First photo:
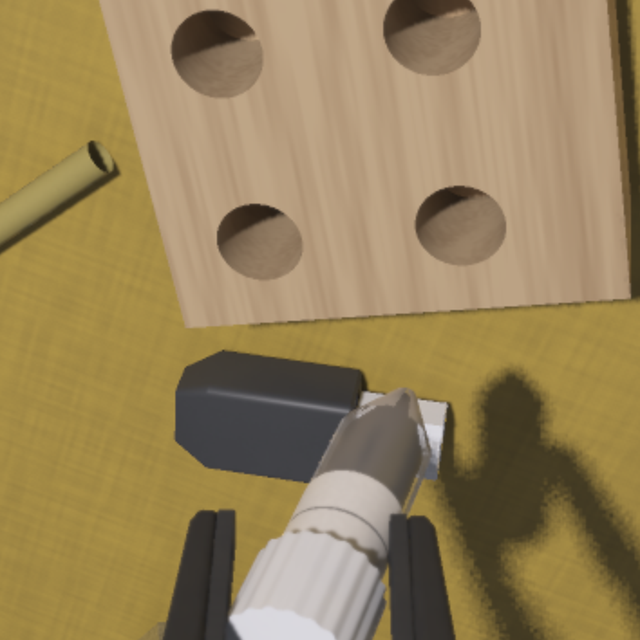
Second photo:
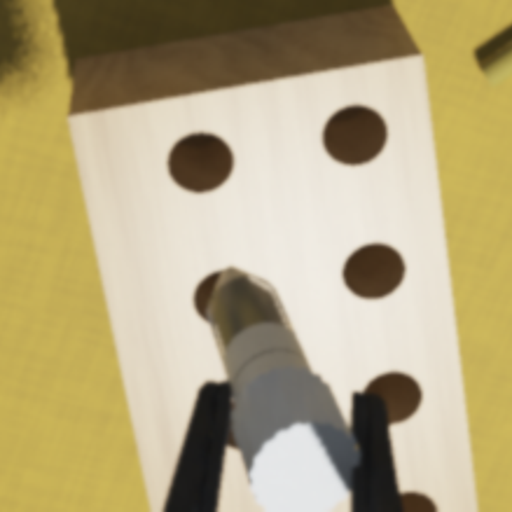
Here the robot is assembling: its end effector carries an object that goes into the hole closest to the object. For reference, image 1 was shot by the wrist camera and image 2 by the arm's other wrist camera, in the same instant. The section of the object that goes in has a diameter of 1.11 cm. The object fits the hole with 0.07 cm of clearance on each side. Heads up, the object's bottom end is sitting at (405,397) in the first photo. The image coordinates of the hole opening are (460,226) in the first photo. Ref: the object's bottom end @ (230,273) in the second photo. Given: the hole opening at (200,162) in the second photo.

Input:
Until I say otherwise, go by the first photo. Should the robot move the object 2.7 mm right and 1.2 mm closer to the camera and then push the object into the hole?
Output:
No. Tilt the object's rear end 8° right, pivoting on its leading end. Then make that move, and slide it straight in.
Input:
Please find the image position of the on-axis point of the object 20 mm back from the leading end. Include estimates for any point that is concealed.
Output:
(358,499)
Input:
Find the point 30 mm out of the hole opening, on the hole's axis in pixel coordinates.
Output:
(438,345)
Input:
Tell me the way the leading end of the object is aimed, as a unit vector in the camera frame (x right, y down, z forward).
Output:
[0.32, -0.55, 0.77]
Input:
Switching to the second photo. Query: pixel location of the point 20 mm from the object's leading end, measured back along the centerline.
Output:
(259,348)
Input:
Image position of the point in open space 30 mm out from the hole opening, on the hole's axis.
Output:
(208,245)
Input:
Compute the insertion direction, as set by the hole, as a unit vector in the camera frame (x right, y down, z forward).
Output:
[-0.09, -0.29, 0.95]
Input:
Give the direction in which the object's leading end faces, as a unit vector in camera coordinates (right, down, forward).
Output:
[-0.22, -0.29, 0.93]
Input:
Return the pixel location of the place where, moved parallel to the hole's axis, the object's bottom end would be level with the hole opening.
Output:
(216,158)
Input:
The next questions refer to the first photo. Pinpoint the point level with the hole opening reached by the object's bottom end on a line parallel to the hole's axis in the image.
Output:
(439,230)
